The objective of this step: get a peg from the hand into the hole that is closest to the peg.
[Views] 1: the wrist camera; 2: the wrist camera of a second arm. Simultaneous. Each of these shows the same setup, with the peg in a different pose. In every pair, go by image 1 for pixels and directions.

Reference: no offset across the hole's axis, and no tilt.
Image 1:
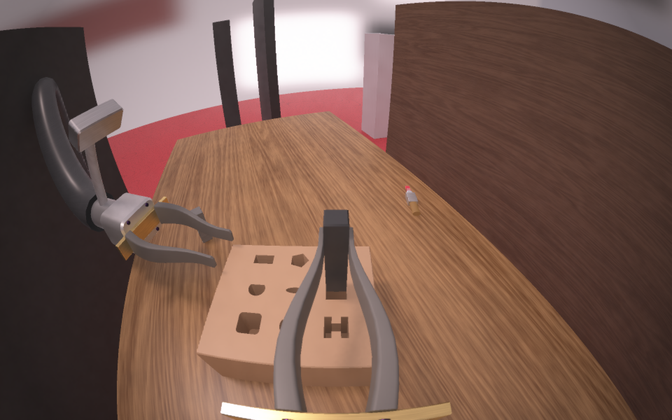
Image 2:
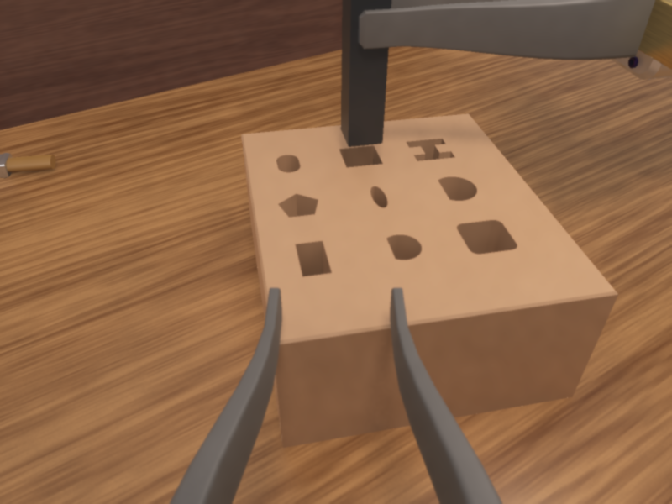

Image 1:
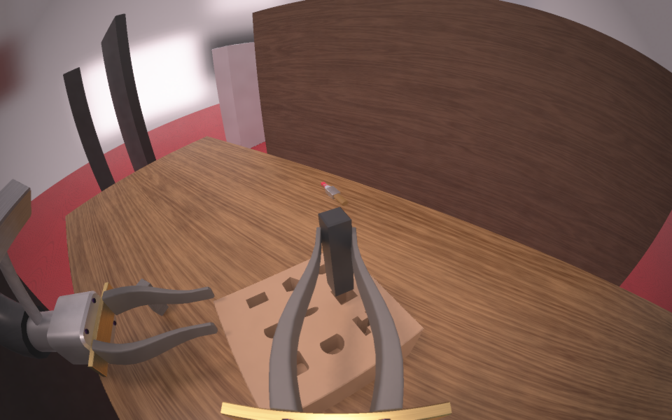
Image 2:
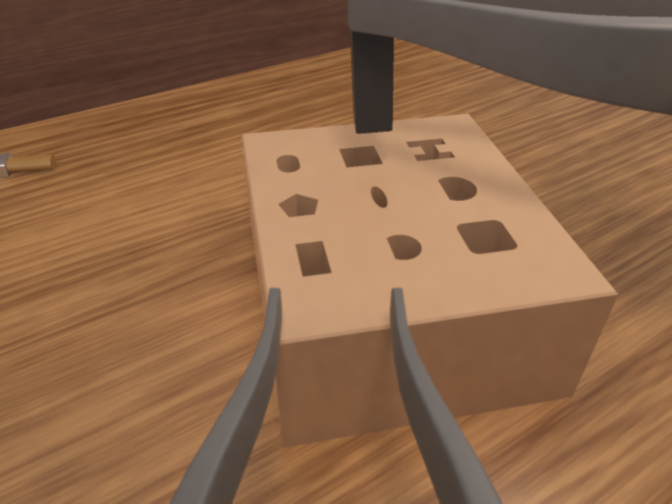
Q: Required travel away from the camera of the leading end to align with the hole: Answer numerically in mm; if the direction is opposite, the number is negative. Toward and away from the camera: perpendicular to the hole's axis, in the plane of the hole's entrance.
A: 6.2
